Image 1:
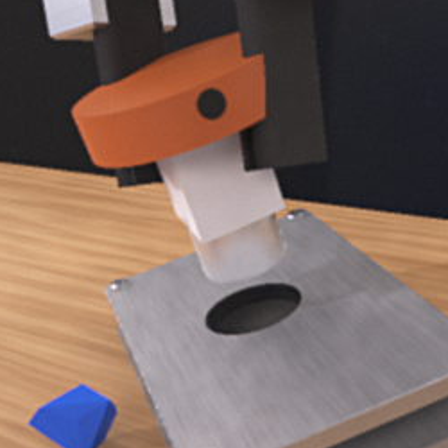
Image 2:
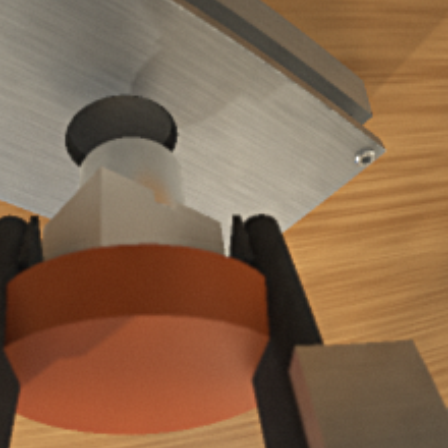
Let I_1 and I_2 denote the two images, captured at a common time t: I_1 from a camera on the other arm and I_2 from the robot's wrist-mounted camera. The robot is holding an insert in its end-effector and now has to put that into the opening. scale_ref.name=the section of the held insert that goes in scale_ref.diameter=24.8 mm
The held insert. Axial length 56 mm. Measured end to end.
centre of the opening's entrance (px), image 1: [252, 308]
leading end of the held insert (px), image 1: [246, 262]
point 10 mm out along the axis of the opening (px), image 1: [243, 278]
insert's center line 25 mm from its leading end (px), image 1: [217, 182]
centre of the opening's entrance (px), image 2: [121, 139]
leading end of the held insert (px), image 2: [130, 172]
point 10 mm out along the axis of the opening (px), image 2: [124, 166]
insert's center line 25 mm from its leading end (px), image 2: [133, 256]
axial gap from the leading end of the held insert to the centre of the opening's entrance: 14.3 mm
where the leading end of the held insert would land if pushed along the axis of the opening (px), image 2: [125, 133]
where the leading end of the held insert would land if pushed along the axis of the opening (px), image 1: [259, 304]
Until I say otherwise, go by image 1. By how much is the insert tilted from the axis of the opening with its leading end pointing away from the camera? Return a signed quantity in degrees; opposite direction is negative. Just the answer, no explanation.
-1
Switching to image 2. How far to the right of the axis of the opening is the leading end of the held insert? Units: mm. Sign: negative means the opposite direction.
1.3
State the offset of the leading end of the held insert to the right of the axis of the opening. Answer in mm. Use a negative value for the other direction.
1.3
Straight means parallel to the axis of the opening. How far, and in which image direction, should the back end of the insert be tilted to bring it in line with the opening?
3° to the right
